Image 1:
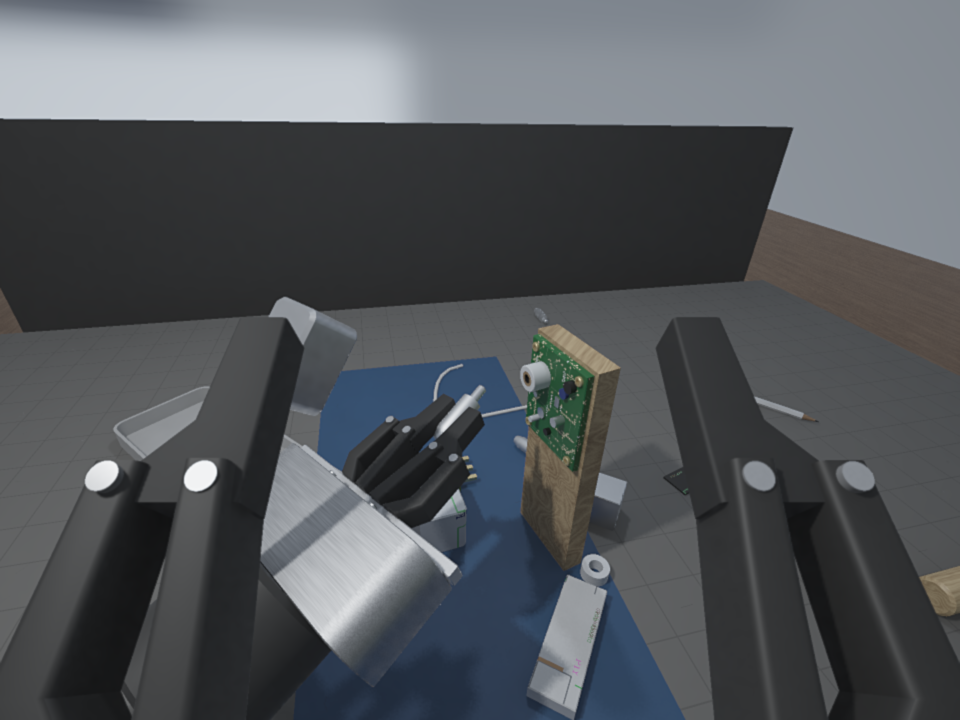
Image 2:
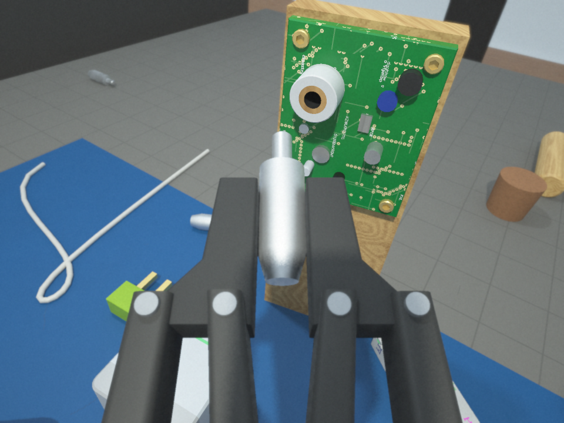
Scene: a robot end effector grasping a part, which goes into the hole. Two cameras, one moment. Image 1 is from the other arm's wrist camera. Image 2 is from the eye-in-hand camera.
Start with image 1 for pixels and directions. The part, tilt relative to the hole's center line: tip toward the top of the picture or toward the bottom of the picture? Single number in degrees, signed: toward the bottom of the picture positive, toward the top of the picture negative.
-33
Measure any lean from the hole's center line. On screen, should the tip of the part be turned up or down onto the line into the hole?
down
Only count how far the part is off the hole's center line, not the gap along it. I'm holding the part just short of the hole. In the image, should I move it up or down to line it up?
down
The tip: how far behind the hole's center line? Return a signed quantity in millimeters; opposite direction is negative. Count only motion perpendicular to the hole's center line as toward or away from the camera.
-1.2
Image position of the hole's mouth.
(527, 378)
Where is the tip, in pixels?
(483, 387)
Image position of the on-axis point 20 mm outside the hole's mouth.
(499, 386)
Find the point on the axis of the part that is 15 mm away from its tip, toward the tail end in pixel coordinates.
(467, 406)
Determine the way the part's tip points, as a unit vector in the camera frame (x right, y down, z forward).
[0.60, -0.70, 0.39]
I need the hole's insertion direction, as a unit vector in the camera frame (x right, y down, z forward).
[0.89, -0.21, 0.40]
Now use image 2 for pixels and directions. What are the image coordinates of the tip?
(282, 135)
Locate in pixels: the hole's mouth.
(312, 100)
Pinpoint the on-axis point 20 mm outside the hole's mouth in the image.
(294, 125)
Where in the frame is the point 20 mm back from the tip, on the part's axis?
(282, 199)
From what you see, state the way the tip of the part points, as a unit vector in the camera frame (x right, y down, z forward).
[0.00, -0.91, 0.41]
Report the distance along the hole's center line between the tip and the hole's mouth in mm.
31.0 mm
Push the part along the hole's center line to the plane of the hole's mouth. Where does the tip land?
(313, 94)
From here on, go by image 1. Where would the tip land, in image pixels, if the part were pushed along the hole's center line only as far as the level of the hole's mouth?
(527, 376)
